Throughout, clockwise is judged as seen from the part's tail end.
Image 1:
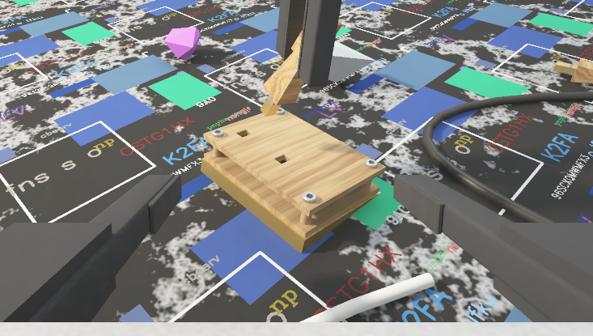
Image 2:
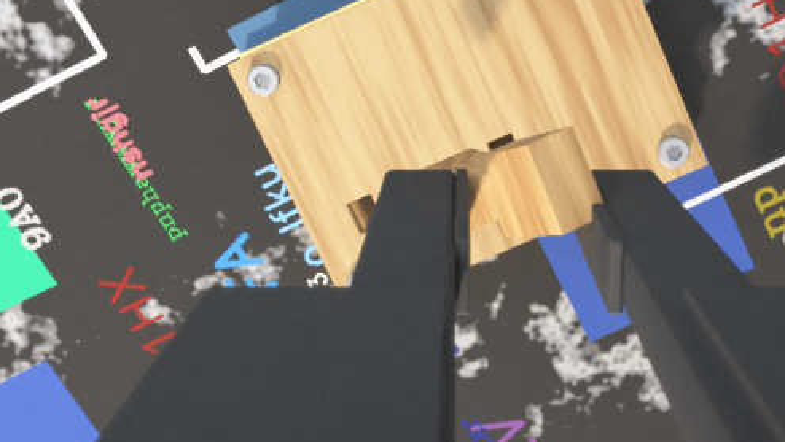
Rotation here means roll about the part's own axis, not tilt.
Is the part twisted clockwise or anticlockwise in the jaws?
anticlockwise
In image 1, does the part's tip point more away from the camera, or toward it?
away
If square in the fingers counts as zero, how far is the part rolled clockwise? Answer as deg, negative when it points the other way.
-23
